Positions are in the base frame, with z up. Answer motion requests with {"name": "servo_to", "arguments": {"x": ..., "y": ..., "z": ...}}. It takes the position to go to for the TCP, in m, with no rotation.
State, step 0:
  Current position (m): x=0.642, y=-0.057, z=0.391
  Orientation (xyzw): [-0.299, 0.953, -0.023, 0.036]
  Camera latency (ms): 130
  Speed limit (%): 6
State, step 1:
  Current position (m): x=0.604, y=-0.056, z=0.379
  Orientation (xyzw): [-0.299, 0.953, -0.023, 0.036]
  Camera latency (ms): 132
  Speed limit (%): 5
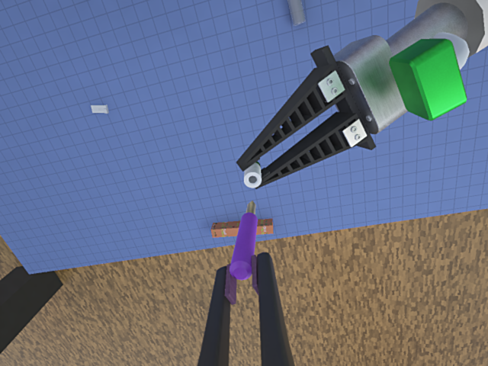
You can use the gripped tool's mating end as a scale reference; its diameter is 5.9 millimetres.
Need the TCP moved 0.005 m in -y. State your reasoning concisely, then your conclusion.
Now at x=0.604, y=-0.056, z=0.379
Move by x=0.000, y=-0.005, z=0.000
x: 0.604 + 0.000 = 0.604
y: -0.056 - 0.005 = -0.061
z: 0.379 + 0.000 = 0.379
Answer: {"name": "servo_to", "arguments": {"x": 0.604, "y": -0.061, "z": 0.379}}
